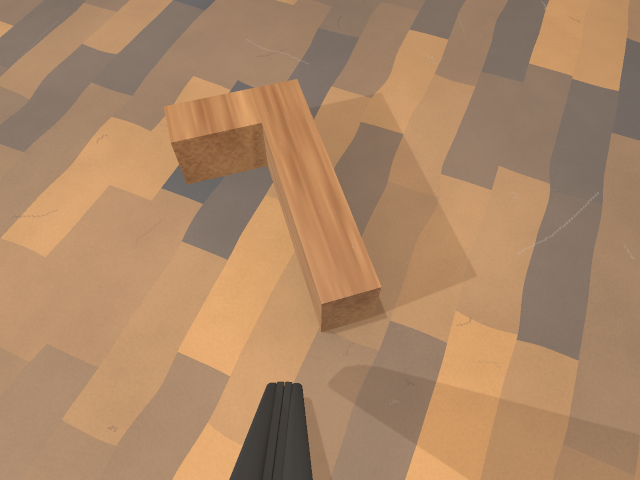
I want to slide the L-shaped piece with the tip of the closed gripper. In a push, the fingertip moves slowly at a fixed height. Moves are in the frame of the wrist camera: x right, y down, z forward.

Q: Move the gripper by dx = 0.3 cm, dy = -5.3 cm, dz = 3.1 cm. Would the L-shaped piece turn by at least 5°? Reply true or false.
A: true

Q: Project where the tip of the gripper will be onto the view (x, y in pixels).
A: (299, 215)

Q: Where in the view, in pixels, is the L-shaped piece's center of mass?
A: (283, 179)

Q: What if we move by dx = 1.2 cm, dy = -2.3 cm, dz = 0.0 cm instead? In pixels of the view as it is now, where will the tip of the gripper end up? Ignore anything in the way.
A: (324, 310)
